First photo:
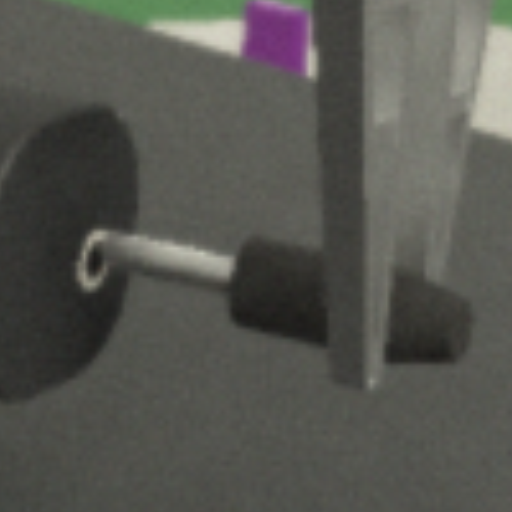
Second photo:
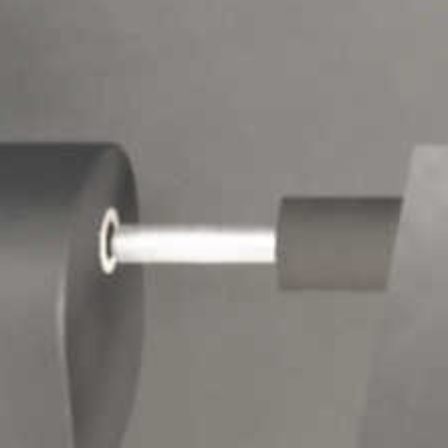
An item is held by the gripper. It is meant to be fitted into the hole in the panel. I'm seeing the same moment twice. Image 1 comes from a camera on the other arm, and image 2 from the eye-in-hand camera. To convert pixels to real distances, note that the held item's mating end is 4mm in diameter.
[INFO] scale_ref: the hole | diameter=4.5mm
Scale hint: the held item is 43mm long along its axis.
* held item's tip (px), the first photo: (105, 247)
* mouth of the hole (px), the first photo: (94, 260)
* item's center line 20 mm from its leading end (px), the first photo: (264, 284)
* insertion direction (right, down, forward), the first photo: [-0.85, -0.08, 0.52]
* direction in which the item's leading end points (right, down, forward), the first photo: [-0.85, -0.08, 0.52]
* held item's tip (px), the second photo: (115, 243)
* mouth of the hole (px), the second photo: (109, 240)
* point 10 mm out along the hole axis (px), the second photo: (201, 240)
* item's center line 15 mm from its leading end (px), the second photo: (254, 243)
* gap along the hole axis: 1 mm
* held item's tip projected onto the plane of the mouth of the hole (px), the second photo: (105, 243)
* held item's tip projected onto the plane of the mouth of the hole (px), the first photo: (97, 246)
